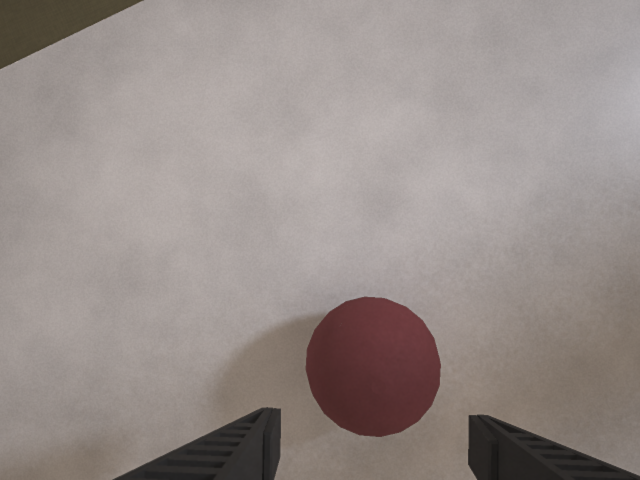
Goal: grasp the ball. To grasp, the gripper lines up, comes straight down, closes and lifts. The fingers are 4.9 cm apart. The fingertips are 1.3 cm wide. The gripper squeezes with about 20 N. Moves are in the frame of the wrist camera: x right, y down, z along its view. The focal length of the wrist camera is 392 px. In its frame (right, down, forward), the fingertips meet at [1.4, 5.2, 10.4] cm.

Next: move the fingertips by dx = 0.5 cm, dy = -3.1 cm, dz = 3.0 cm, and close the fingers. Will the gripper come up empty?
Yes.

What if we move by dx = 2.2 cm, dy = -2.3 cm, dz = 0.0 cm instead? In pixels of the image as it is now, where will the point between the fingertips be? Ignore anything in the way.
[457, 349]
